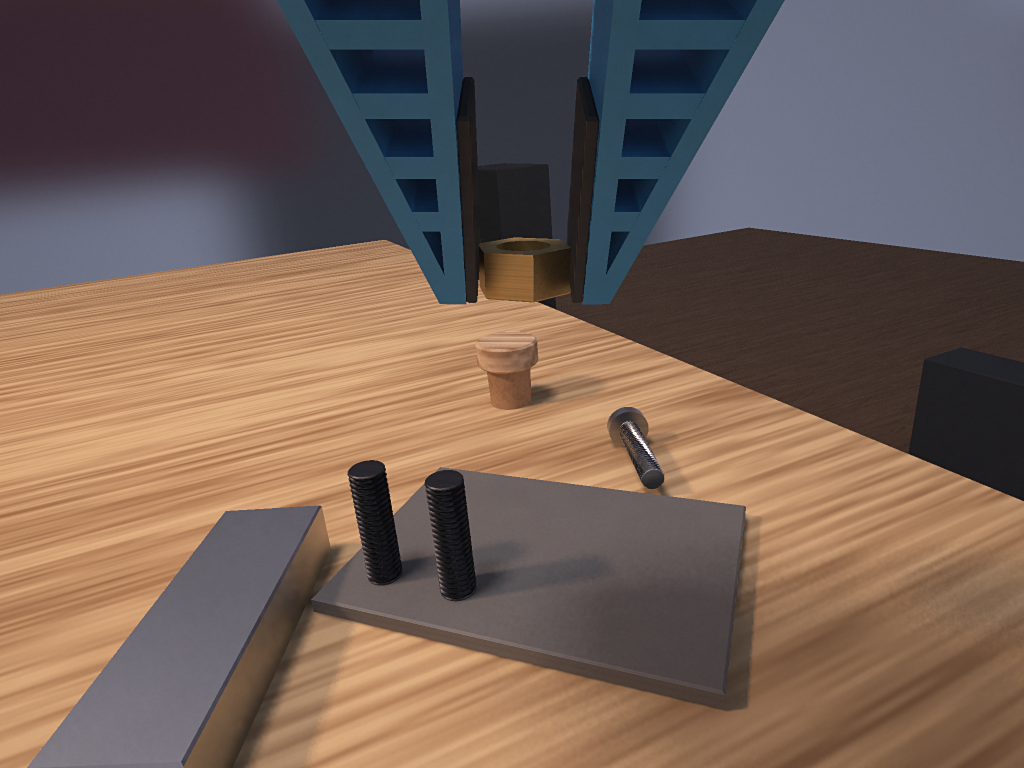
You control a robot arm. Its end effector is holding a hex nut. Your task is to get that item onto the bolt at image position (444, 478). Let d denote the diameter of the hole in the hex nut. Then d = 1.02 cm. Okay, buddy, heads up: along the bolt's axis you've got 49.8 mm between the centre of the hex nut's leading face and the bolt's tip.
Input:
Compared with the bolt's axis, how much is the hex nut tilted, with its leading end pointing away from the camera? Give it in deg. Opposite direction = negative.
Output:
1

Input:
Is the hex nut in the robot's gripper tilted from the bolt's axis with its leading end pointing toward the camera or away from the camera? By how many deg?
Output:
away, 1°

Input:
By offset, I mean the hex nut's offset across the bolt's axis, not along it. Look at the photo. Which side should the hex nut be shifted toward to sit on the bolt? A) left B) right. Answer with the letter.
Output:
A

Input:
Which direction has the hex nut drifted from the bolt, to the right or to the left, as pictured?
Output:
It has drifted to the right.

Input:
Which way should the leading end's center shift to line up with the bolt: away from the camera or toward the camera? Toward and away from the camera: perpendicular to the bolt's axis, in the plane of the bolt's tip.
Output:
away

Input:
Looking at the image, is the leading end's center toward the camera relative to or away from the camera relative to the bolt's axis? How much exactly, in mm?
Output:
toward, 20 mm

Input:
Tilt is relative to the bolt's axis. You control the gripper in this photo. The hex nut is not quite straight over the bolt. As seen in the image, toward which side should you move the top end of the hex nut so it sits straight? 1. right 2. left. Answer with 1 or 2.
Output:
2

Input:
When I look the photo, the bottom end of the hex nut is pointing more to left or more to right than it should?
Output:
left

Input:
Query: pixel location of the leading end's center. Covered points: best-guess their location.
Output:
(524, 290)

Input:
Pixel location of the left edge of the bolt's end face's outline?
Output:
(424, 480)

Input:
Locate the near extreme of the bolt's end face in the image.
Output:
(443, 488)

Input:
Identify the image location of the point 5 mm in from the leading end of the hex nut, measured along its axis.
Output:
(523, 264)

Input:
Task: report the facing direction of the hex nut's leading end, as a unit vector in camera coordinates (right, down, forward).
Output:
[0.02, 0.92, 0.39]

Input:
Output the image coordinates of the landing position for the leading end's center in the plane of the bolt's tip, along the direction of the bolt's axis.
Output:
(539, 513)
